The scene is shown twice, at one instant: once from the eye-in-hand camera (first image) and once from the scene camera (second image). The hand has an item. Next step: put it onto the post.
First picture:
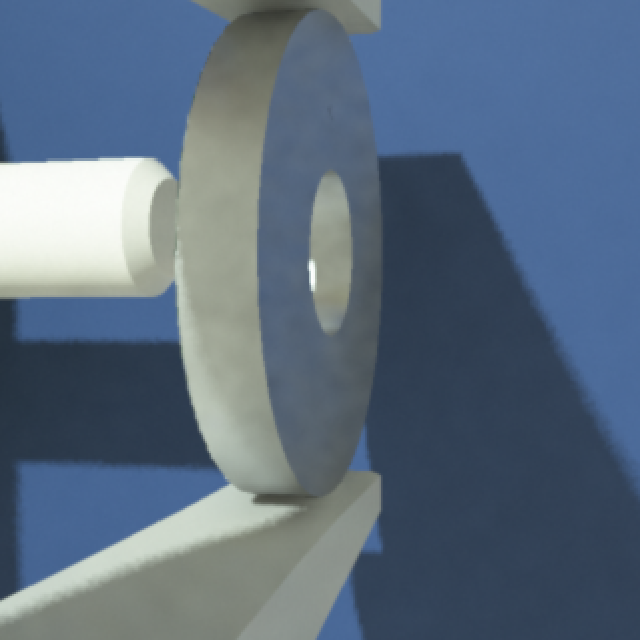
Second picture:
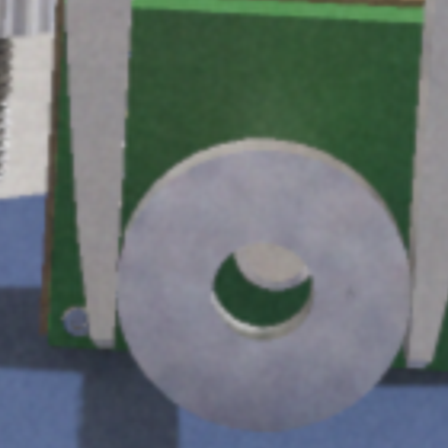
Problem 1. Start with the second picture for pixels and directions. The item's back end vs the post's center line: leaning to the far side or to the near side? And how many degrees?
far side, 1°

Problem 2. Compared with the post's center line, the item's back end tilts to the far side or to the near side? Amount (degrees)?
far side, 1°

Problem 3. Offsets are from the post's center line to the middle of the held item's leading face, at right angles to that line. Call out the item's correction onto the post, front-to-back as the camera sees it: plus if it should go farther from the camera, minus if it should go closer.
-2 mm

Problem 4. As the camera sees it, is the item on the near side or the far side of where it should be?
the far side

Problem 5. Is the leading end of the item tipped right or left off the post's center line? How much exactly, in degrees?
right, 1°

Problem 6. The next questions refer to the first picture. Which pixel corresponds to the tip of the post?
(170, 227)

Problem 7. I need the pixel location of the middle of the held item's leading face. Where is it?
(264, 252)

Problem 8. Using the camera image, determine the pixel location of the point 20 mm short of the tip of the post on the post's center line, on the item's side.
(360, 222)

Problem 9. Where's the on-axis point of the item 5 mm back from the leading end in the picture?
(311, 252)

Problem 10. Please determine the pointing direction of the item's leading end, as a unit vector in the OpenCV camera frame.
[-0.97, 0.00, 0.23]

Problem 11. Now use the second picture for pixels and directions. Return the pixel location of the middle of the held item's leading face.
(262, 279)

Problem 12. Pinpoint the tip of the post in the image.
(277, 251)

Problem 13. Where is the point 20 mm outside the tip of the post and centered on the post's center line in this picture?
(282, 283)

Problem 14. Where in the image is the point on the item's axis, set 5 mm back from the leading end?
(262, 288)

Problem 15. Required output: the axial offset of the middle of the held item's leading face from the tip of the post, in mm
9 mm

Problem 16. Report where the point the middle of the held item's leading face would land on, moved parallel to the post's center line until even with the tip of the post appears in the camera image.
(260, 264)

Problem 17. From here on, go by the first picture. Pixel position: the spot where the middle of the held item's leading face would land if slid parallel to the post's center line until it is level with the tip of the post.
(180, 254)
